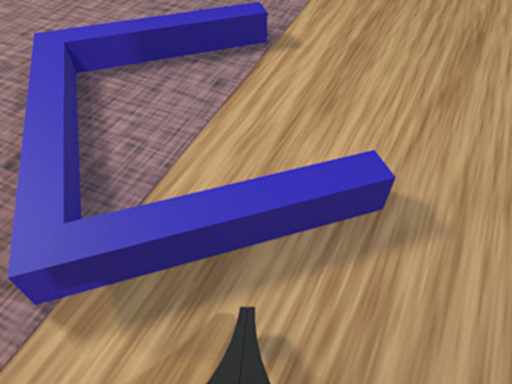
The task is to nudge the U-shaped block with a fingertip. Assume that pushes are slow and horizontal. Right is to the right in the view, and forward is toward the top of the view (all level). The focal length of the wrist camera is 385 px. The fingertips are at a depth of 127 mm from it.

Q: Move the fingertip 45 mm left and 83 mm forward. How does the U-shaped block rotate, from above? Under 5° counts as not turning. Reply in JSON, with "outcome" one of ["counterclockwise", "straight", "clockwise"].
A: {"outcome": "straight"}

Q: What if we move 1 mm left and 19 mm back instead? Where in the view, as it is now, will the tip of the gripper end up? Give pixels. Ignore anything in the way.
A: [243, 377]

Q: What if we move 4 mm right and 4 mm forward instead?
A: [260, 303]
